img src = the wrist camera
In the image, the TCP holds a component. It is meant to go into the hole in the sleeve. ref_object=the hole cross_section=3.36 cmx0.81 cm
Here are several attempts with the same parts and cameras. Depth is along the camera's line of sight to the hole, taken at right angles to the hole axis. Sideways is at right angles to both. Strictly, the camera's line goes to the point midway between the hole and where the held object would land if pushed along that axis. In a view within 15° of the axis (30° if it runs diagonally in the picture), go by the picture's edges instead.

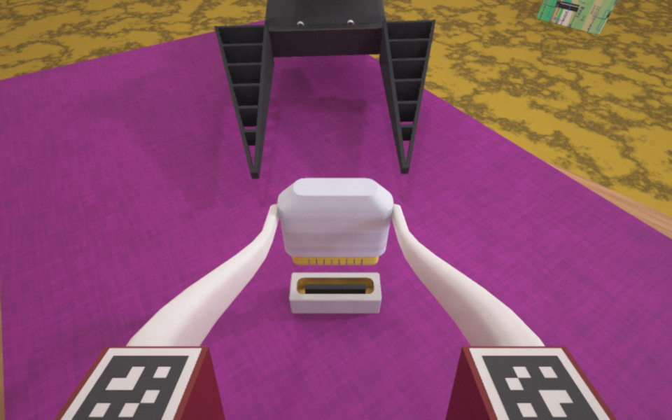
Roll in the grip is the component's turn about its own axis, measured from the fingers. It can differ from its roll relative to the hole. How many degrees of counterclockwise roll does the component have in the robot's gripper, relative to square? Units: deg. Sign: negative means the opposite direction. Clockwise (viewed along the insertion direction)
0
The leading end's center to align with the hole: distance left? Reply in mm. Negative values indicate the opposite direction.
0.0
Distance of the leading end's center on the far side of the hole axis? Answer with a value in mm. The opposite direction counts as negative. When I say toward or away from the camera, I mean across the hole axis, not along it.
0.0
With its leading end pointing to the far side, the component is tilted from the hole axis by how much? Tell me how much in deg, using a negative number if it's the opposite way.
0
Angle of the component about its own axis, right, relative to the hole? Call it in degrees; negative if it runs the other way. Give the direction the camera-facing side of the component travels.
0
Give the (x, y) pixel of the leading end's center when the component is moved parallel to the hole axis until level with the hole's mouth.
(335, 285)

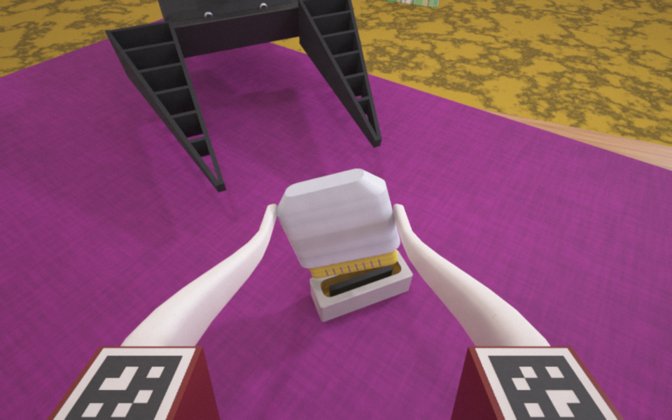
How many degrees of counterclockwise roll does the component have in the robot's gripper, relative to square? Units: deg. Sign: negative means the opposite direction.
-2
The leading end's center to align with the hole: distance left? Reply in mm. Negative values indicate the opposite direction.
-3.2
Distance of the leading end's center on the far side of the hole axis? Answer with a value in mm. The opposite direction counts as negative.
-0.7
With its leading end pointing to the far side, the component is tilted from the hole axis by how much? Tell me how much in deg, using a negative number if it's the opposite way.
-10
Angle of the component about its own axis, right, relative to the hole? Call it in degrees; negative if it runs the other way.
-22
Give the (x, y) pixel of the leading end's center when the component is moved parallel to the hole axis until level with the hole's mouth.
(353, 277)

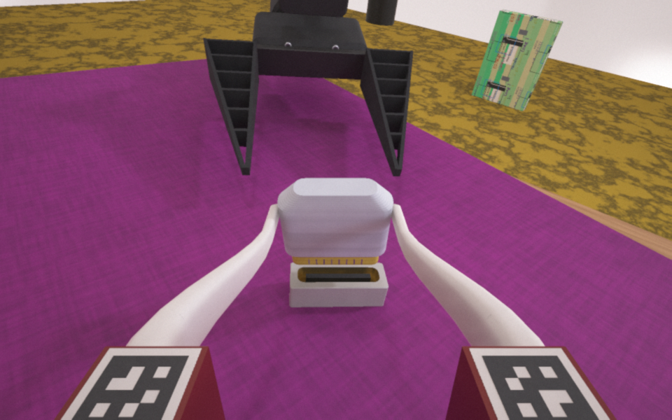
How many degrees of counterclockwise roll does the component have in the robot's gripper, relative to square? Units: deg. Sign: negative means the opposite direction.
0
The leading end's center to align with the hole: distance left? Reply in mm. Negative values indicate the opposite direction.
-2.4
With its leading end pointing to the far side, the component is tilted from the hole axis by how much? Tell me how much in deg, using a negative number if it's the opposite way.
10
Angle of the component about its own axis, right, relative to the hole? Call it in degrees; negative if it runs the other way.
-5
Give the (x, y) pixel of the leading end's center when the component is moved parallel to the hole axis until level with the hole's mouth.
(332, 273)

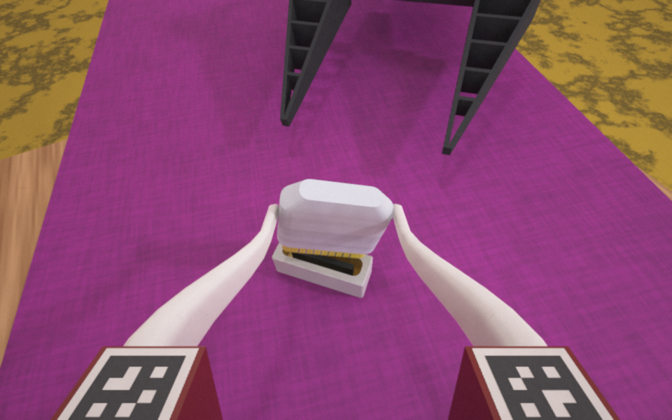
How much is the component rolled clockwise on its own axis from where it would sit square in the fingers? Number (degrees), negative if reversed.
1
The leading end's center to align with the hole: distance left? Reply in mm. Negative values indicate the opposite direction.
1.5
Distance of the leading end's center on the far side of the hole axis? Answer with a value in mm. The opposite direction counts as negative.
2.0
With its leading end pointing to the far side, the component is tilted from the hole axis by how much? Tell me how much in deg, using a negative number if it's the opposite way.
6
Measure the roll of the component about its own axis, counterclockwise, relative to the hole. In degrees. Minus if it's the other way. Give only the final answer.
19
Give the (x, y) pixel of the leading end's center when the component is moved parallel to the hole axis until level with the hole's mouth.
(324, 252)

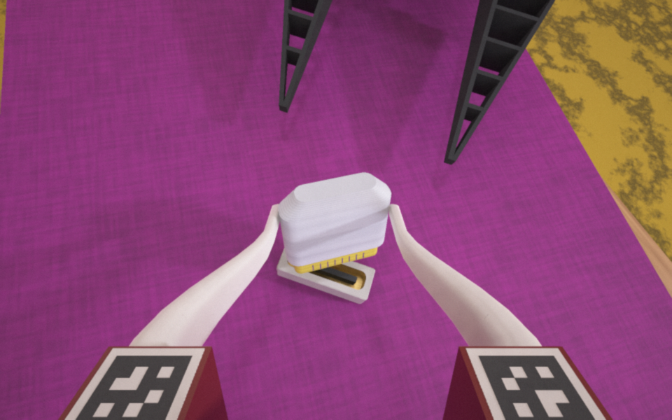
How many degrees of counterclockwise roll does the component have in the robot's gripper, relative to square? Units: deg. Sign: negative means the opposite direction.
17
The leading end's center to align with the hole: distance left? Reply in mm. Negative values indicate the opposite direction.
0.8
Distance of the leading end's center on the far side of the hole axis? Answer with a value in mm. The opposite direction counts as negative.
3.1
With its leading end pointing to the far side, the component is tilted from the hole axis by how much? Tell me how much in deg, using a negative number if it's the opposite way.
-15
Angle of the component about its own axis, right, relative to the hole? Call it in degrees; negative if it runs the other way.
33
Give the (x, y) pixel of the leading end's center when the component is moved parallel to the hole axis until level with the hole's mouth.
(332, 263)

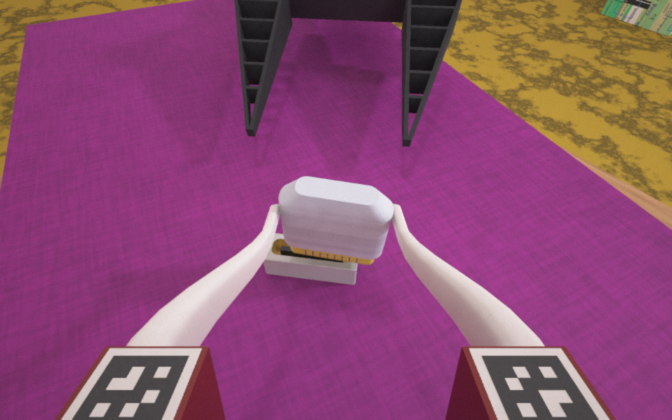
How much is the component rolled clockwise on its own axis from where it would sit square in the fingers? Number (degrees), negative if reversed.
9
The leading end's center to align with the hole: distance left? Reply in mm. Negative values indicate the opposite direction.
8.5
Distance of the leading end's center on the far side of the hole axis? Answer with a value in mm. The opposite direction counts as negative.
-4.8
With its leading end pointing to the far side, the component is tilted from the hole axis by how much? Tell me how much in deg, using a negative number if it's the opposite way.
4
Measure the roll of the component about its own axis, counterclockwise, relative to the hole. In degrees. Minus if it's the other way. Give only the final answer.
-1
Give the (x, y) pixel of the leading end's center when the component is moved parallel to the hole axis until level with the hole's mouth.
(332, 259)
